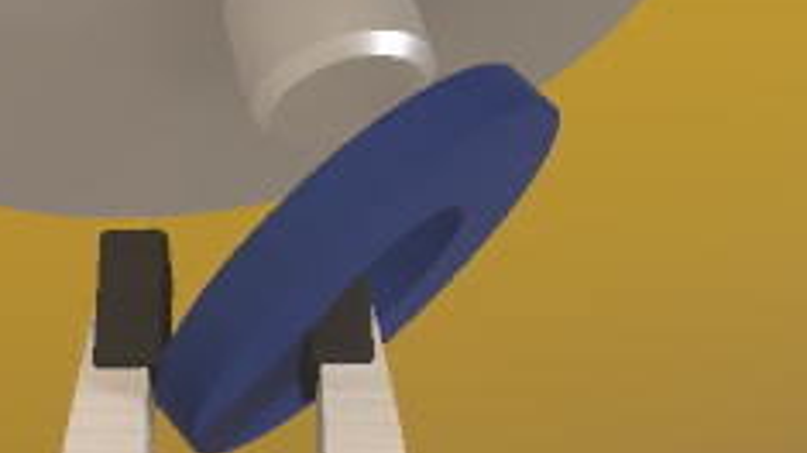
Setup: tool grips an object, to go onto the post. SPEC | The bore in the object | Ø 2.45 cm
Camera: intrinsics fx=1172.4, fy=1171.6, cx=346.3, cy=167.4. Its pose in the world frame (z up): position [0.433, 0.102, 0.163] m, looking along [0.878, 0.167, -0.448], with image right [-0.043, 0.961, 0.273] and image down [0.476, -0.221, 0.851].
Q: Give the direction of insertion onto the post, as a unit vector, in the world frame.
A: [0.00, 0.00, -1.00]
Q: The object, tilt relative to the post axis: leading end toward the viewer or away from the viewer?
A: Toward
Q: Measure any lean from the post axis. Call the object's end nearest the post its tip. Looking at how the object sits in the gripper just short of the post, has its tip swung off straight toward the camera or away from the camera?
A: Its tip has swung 7° toward the camera.
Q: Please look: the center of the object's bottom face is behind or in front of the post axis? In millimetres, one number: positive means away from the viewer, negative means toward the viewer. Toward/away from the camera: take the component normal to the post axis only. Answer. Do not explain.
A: -0.8
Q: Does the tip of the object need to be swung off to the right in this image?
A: Yes.
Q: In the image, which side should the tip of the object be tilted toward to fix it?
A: Right
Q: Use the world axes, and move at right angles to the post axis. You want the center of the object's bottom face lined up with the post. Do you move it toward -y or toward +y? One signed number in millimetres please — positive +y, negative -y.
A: 5.4
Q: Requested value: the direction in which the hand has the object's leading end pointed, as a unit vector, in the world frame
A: [-0.03, -0.44, -0.90]
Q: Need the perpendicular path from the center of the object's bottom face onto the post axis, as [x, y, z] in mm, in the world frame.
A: [-0.2, 5.4, 0.0]
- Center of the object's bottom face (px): [346, 244]
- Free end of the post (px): [348, 102]
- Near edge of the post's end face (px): [337, 62]
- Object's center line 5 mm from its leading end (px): [375, 275]
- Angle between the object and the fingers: 39 degrees
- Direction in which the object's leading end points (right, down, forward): [-0.67, -0.68, 0.30]
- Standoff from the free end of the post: 18.0 mm
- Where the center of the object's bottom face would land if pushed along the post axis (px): [305, 113]
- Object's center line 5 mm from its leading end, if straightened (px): [358, 283]
